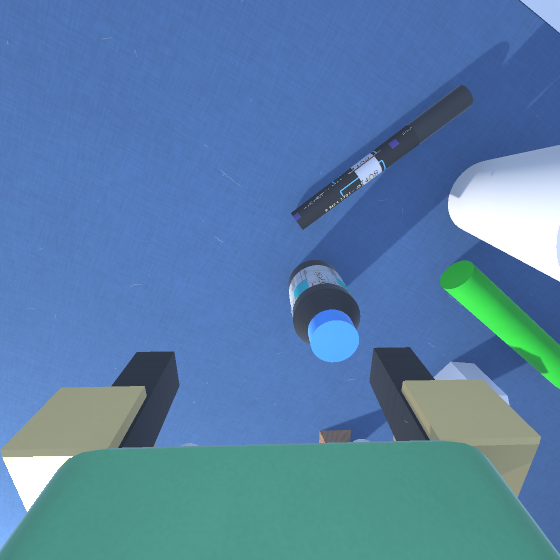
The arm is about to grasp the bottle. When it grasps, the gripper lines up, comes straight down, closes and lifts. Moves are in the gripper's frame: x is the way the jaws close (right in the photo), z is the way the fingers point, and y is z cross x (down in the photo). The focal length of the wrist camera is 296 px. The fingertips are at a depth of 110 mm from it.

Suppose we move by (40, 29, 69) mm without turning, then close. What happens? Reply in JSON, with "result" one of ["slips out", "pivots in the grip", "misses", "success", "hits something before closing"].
{"result": "success"}

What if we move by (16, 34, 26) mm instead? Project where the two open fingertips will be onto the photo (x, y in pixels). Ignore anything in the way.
(234, 391) and (378, 388)

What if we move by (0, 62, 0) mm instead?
(194, 483) and (356, 479)

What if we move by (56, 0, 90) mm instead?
(304, 280) and (412, 279)

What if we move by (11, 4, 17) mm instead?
(216, 349) and (382, 346)

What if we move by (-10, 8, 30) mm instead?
(177, 343) and (328, 341)

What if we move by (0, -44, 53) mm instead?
(199, 223) and (346, 222)

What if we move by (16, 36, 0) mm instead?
(227, 440) and (400, 435)
